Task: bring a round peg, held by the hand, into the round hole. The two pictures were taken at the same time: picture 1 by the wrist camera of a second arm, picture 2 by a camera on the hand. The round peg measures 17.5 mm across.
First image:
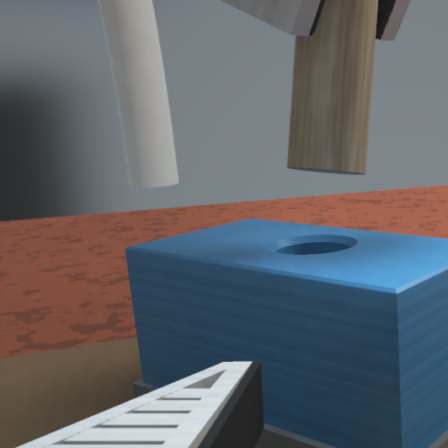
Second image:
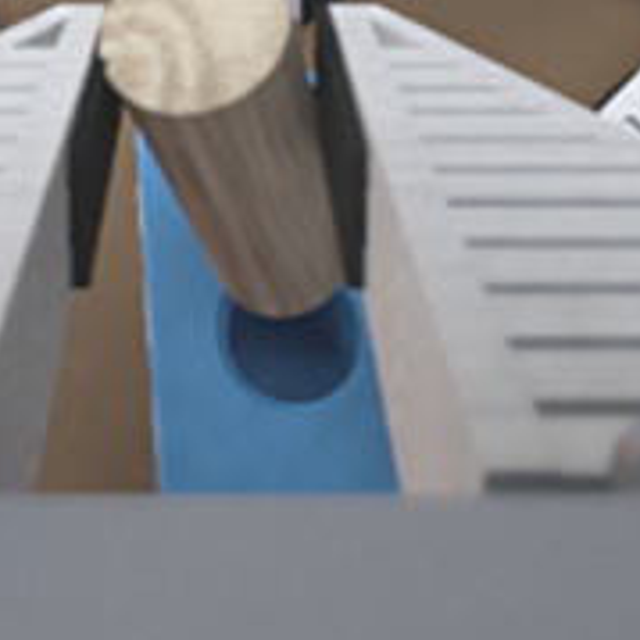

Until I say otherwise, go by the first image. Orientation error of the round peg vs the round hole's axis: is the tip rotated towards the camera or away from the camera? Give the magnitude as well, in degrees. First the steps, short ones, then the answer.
If it were straight, the round peg would be seen about 84° from end-on
It's seen about 93° from end-on
Its top leans 93 - 84 = 9° away from the camera, so its tip points towards the camera
So: 9° towards
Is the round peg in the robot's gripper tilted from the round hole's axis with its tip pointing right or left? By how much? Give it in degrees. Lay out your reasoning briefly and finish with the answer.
Tip at [326, 171]
30 mm back along its center line: [336, 34]
If it were straight, that would be at [318, 29]
The difference has a component of 18.1 px right
At about 4.64 px/mm, that's 18.1 / 4.64 = 3.9 mm
Its top leans asin(3.9 / 30) = 7° that way, so its tip points left
So: 7° left
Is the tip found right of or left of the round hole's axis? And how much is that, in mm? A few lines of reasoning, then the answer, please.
Tip at [326, 171], round hole at [313, 244]
Gap along the axis ≈ 16.8 mm
Pushed straight in, it lands at [330, 244]
Its miss has a component of 17.7 px right
Scale that way ≈ 4.36 px/mm
Offset = 17.7 / 4.36 = 4.1 mm
So: 4.1 mm right
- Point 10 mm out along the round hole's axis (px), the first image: [310, 201]
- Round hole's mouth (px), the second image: [294, 326]
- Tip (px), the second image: [282, 241]
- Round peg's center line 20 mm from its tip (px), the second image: [252, 167]
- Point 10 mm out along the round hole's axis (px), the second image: [297, 296]
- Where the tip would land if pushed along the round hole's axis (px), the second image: [278, 296]
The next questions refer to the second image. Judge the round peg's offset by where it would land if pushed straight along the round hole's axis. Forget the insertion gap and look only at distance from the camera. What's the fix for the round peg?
Move it toward the camera.
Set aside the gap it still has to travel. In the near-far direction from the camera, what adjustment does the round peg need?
Move it nearer the camera.
